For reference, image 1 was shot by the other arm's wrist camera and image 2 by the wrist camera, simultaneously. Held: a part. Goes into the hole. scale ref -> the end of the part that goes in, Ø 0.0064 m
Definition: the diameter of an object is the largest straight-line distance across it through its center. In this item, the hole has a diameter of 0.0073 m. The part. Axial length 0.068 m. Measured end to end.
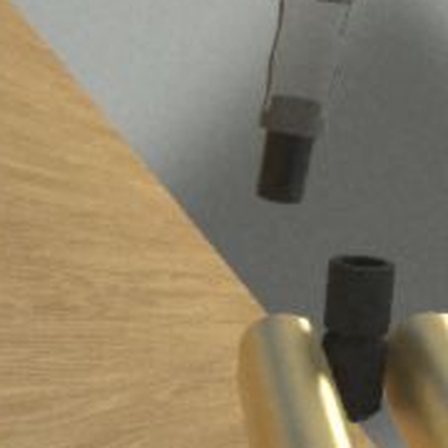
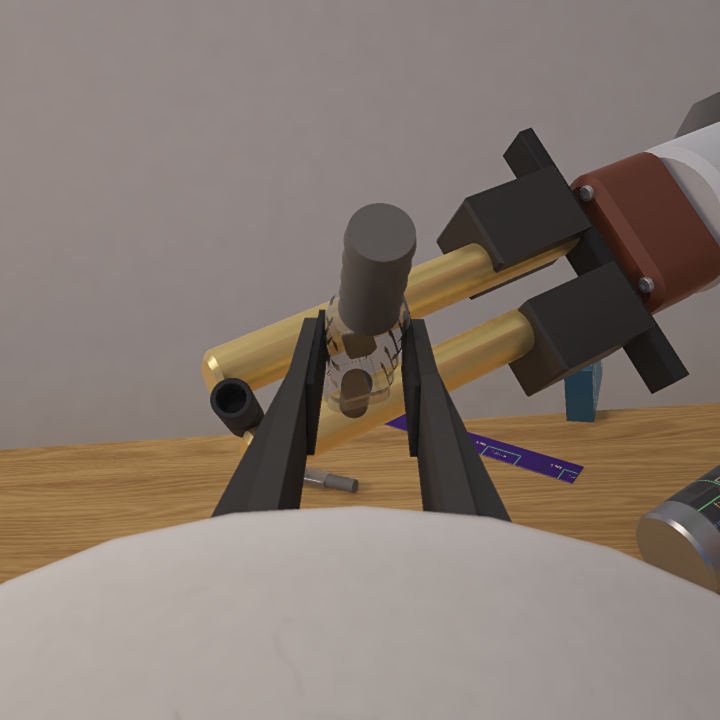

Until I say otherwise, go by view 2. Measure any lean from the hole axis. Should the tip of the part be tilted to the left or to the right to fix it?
The tip should be tilted to the right.
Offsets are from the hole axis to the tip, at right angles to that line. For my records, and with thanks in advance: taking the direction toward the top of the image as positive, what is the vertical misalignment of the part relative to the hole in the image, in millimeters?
-5 mm
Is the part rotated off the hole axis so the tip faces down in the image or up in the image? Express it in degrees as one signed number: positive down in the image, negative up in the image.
7
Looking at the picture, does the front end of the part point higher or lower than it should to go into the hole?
lower
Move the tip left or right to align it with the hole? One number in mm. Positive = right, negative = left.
-29
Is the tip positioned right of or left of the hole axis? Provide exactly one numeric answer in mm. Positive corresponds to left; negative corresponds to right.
-29
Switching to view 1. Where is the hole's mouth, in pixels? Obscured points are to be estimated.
x=362, y=261
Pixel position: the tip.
x=279, y=197
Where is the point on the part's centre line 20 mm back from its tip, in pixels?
x=307, y=45
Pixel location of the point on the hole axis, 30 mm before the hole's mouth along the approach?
x=380, y=69
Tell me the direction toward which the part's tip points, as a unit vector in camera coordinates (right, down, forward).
[-0.13, 0.94, 0.31]
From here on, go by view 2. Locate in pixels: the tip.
x=353, y=405
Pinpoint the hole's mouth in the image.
x=231, y=398
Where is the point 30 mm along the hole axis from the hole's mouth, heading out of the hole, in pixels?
x=207, y=363
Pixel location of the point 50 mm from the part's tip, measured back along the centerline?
x=371, y=295
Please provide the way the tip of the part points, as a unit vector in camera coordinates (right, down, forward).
[-0.07, 0.40, 0.91]
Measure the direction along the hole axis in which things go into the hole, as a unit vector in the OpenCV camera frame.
[0.00, 0.28, 0.96]
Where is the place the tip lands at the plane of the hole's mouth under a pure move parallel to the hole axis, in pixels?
x=353, y=417
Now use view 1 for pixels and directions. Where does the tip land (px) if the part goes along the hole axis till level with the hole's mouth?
x=271, y=296
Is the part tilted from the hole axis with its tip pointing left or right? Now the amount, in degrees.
left, 6 degrees
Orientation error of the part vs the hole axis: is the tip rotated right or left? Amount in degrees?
left, 6 degrees
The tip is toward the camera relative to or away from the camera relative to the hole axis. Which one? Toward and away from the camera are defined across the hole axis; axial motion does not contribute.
toward
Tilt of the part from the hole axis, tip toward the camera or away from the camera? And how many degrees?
away, 6 degrees
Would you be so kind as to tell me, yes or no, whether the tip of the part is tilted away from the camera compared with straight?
Yes
